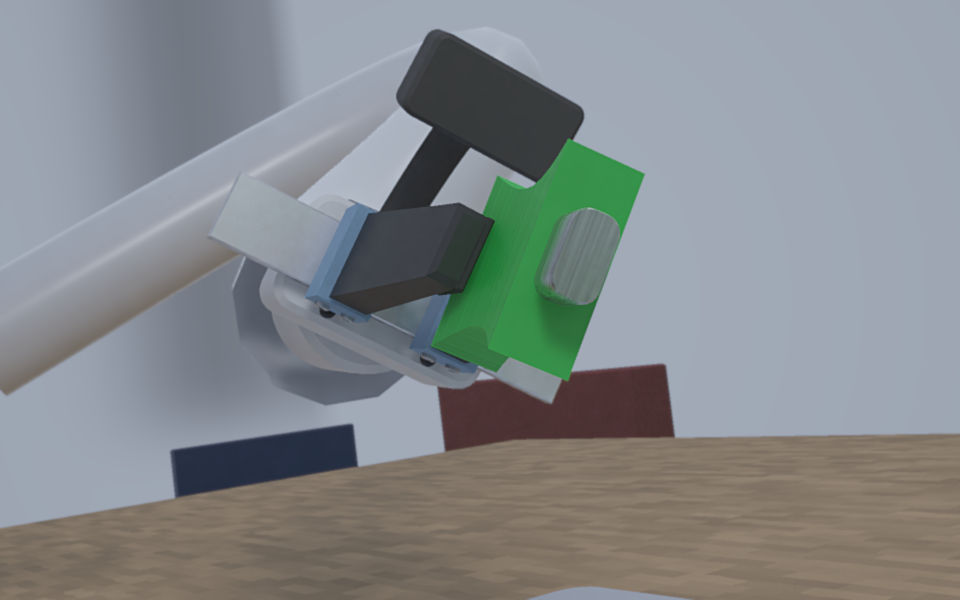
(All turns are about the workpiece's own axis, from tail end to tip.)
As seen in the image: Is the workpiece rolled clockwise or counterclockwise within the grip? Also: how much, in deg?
Counterclockwise, 4 degrees

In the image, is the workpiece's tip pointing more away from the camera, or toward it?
Toward

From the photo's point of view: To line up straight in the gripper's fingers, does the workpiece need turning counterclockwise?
No
